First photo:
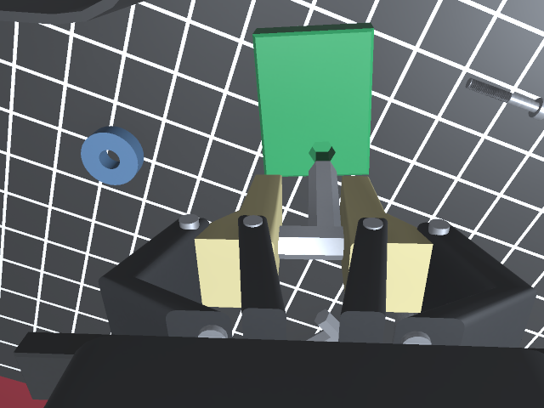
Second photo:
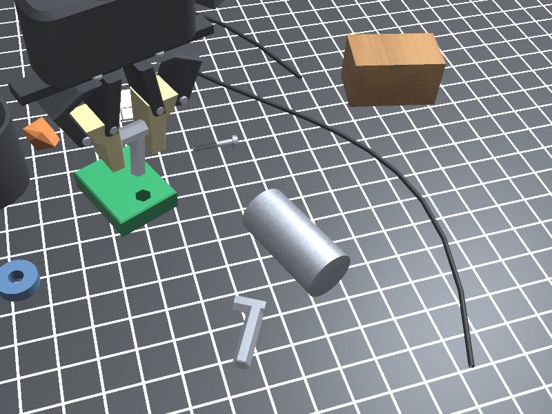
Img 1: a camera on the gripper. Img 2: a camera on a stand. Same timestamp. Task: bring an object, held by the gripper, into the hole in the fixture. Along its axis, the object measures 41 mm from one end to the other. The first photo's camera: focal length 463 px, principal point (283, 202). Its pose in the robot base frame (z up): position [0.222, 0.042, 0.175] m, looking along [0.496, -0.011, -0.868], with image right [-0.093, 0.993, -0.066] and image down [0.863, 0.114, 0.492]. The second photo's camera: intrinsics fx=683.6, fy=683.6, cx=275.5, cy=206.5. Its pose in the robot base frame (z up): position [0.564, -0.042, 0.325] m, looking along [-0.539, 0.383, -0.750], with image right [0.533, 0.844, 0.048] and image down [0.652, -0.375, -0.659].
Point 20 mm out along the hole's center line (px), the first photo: (322, 176)
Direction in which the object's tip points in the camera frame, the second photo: [-0.15, 0.57, 0.81]
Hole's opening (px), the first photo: (322, 152)
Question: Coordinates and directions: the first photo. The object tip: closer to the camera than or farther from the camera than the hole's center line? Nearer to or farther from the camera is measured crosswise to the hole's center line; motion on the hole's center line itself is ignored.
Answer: Closer
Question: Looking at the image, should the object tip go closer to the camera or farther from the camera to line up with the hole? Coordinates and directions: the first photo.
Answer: Farther
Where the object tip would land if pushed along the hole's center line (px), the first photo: (322, 147)
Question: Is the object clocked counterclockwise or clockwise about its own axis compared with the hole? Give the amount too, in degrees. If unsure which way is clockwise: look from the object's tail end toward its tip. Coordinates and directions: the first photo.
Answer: Clockwise, 2.9°
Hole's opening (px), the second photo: (143, 195)
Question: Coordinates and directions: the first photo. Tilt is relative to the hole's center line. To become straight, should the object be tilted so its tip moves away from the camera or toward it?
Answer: It should be tilted so its tip moves away from the camera.
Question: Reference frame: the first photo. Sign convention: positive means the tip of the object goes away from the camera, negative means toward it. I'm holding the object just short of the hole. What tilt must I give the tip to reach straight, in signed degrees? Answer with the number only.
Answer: 8.2
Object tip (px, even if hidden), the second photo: (138, 171)
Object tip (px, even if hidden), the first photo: (322, 170)
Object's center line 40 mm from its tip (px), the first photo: (325, 252)
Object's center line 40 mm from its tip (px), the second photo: (136, 125)
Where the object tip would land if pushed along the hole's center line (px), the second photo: (141, 193)
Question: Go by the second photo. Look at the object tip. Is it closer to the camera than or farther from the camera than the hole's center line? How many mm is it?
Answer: Farther, 1.8 mm
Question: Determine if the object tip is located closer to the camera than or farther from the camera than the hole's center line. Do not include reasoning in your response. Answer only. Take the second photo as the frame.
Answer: Farther
